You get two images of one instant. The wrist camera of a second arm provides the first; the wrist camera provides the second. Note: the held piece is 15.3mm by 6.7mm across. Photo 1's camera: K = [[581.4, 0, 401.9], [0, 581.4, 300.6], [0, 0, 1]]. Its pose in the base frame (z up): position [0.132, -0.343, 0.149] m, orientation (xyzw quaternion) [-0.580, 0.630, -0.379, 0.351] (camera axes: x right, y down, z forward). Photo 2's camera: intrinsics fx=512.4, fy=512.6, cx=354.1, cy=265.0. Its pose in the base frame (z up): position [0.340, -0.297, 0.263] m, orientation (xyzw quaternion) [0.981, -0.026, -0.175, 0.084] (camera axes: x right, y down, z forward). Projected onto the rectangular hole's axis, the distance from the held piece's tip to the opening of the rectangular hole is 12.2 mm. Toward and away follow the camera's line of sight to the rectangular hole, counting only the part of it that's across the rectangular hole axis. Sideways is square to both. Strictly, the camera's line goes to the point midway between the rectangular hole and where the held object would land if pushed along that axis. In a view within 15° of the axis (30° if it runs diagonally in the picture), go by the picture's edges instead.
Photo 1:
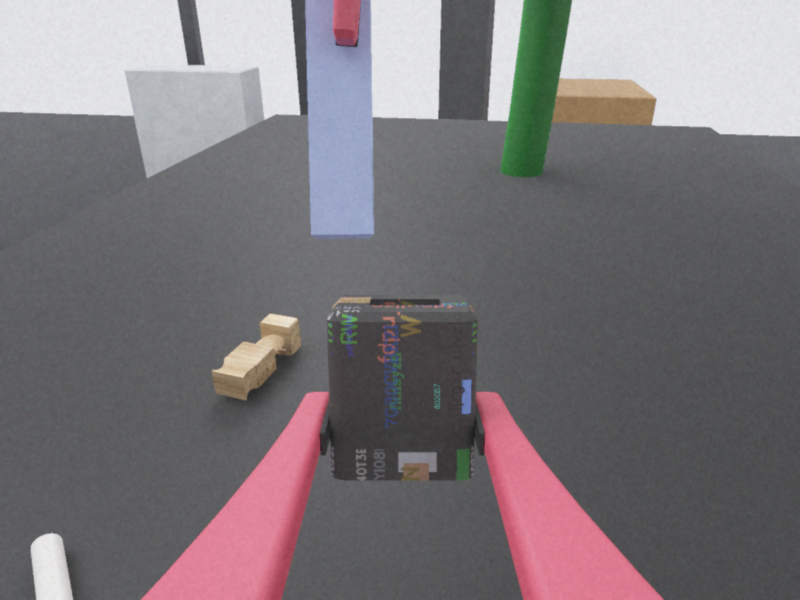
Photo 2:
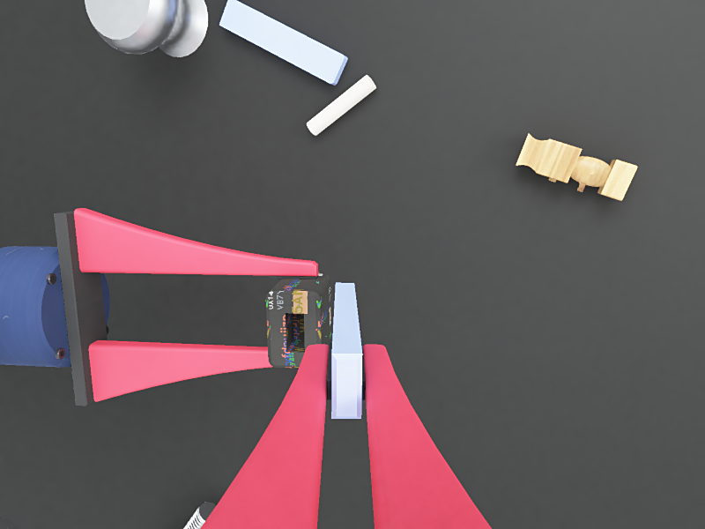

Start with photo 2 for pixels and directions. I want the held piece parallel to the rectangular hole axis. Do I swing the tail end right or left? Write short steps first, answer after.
Leading end at [344, 302]
50 mm back along its center line: [345, 349]
If it were straight, that would be at [328, 350]
The difference has a component of 15.1 px right
At about 3.73 px/mm, that's 15.1 / 3.73 = 4.0 mm
Its tail end leans asin(4.0 / 50) = 5° that way, so its leading end points left
Answer: left
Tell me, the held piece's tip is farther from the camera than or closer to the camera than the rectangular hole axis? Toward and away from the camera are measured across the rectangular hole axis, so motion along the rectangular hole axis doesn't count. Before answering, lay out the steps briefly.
Photo 2: leading end at [344, 302], rectangular hole at [295, 332]
Photo 1: leading end at [343, 238], rectangular hole at [404, 302]
Let g be the gap along the axis, d the offset away from photo 2's camera, and s the offset to the right in photo 2
s ≈ 12.1 mm
In photo 2 it looks -18.2 mm out along the axis: 0.36 g + 0.93 d - 0.08 s = -18.2
In photo 1 it looks 16.2 mm out along the axis: 0.98 g - 0.09 d + 0.19 s = 16.2
Solving: g = 12.1 mm, d = -23.2 mm
Answer: closer
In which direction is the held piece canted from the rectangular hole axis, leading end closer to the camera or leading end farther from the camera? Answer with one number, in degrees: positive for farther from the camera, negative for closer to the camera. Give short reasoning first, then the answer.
Leading end at [344, 302]
50 mm back along its center line: [345, 349]
If it were straight, that would be at [328, 350]
The difference has a component of 8.2 px closer to the camera
At about 3.54 px/mm, that's 8.2 / 3.54 = 2.3 mm
Its tail end leans asin(2.3 / 50) = 3° that way, so its leading end points farther from the camera
Answer: 3
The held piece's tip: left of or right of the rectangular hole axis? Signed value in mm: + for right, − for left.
12.1
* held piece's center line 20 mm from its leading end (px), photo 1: [341, 158]
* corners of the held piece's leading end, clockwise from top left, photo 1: [316, 238], [319, 238], [369, 238], [368, 238]
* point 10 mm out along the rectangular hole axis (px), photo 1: [404, 257]
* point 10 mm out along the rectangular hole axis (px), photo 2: [290, 341]
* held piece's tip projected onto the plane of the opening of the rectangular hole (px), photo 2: [347, 294]
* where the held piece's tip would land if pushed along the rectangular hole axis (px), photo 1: [344, 285]
